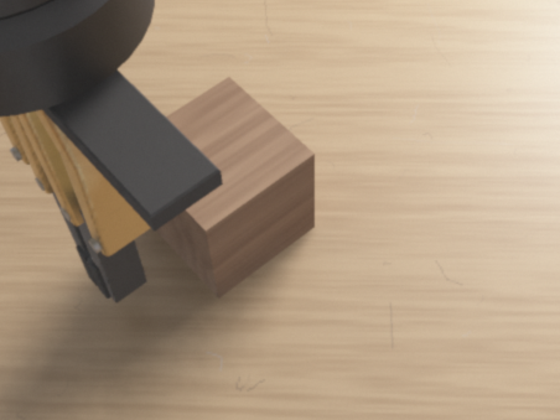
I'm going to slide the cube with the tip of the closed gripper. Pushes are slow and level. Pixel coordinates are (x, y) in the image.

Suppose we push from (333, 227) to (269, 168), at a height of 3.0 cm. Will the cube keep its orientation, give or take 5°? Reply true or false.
false
